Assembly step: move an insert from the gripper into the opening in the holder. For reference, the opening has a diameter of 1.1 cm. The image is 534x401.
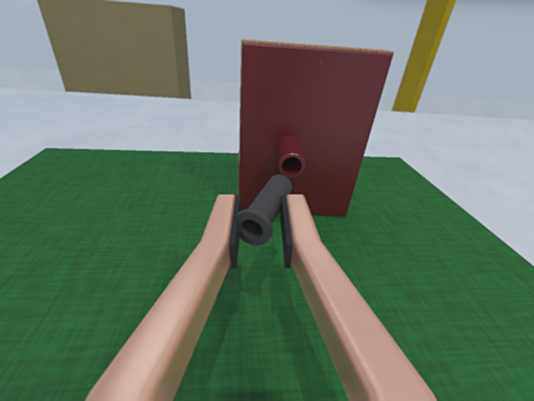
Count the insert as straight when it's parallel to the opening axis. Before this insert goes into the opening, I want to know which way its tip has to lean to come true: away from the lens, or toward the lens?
Toward the lens
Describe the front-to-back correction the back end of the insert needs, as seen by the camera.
Leaning away from the camera
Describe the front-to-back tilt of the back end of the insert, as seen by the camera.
Leaning toward the camera
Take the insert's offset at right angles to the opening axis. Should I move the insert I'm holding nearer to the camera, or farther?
I should move it farther.
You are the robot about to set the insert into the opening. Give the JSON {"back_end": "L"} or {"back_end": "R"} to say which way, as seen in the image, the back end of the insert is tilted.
{"back_end": "L"}
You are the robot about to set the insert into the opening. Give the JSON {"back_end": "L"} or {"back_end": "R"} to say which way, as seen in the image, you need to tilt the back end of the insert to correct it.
{"back_end": "R"}
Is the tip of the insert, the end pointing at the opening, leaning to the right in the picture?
Yes
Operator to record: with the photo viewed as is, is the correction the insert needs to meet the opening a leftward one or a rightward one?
Rightward
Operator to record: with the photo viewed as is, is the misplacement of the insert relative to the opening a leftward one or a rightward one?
Leftward
